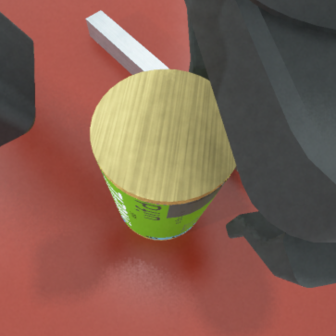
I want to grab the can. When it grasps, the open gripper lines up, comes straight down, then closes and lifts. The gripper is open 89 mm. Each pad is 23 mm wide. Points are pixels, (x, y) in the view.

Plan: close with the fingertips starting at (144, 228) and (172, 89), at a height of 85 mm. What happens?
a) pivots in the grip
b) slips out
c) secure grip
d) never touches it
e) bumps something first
c
